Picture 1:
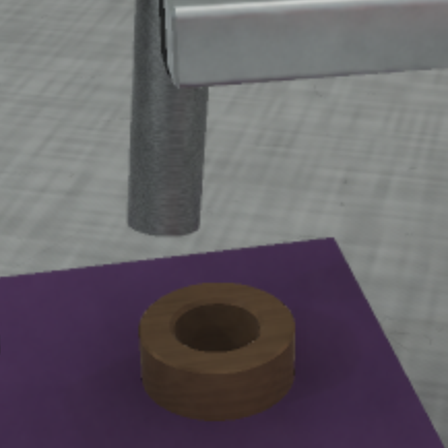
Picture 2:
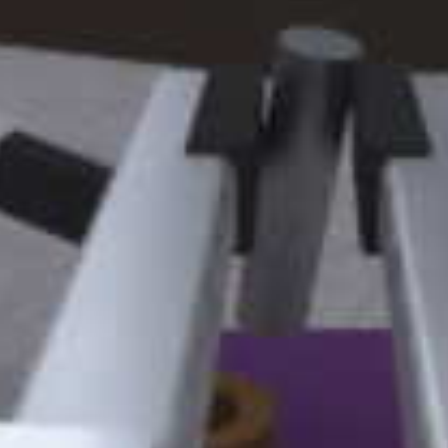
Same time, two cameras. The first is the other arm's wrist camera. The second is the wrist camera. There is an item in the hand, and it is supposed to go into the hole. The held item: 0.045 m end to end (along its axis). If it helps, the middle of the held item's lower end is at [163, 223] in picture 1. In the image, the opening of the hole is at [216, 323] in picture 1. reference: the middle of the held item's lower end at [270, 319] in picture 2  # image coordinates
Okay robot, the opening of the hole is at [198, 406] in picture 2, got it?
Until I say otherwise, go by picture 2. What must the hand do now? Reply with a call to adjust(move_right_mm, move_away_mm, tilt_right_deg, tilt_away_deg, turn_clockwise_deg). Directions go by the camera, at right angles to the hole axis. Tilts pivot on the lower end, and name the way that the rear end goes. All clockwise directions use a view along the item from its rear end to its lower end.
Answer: adjust(-11.0, -5.4, -8, 7, 0)
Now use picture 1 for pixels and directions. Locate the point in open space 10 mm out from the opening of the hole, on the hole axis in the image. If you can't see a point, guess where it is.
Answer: [215, 267]
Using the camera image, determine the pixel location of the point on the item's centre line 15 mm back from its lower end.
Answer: [168, 125]
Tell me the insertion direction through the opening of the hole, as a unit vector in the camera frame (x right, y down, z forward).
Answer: [-0.01, 0.81, 0.58]
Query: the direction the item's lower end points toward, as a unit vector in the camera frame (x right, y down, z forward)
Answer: [-0.09, 0.90, 0.43]
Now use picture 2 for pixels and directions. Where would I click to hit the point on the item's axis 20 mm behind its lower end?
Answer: [292, 204]
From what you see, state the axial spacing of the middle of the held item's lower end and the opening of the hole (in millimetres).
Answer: 11.8
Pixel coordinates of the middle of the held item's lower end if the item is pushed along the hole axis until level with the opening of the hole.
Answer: [271, 387]
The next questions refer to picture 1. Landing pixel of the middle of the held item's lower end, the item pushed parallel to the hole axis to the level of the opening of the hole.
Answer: [167, 289]
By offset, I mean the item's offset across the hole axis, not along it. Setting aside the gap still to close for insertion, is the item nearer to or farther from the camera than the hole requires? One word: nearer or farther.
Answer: farther
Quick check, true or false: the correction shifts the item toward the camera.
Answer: True
